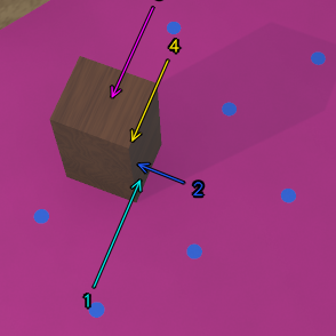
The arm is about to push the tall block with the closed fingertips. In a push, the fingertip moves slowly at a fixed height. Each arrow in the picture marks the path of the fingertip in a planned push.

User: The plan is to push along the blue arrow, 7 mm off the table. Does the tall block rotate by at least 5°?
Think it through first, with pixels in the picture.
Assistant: The push goes from (183, 182) to (138, 164).
In the picture, it goes mostly left.
The center of mass is at (109, 132). Projected to the push's height, it's at (113, 154).
The push's line passes through the center of mass.
Pushing left, through the center of mass, slides it with almost no turn.
Answer: No
